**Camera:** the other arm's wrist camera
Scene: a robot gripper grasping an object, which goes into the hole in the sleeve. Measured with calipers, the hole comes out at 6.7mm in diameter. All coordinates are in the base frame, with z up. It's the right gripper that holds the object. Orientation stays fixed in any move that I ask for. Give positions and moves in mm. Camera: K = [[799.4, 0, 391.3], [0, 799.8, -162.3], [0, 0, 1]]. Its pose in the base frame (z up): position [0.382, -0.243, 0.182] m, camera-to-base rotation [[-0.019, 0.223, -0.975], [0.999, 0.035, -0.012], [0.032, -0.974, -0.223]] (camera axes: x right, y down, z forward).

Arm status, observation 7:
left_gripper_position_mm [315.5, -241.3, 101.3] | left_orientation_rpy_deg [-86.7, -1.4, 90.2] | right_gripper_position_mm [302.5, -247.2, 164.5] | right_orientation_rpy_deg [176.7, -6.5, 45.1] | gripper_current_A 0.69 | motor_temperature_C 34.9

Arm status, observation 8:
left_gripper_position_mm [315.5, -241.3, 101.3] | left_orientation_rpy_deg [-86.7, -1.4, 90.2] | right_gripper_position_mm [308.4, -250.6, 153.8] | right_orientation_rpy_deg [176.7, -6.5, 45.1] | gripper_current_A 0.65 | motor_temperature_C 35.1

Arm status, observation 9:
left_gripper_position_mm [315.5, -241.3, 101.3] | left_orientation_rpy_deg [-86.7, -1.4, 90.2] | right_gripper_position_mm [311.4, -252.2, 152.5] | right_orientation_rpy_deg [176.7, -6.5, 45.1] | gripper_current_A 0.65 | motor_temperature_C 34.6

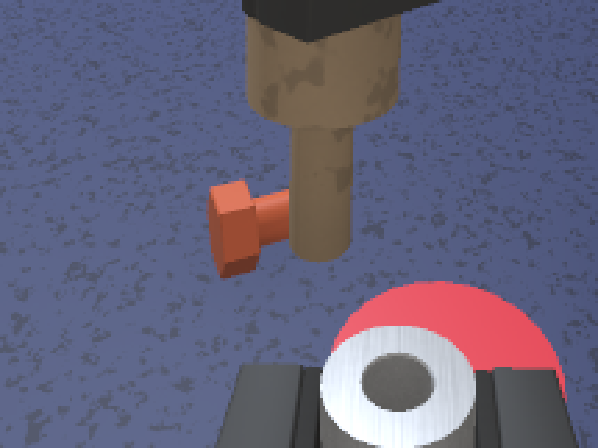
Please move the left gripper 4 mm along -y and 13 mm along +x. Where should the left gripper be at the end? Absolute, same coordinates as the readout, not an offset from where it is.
[328.5, -245.3, 101.3]
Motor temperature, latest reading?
34.6 C
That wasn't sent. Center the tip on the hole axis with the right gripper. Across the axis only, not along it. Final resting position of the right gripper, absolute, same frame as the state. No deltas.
[317.6, -244.1, 153.4]
